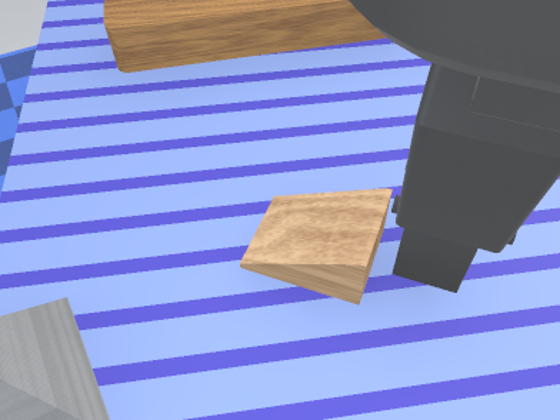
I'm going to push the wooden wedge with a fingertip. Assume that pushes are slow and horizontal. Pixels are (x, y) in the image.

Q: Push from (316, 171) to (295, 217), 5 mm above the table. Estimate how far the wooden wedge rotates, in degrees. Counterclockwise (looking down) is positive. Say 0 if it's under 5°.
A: 17
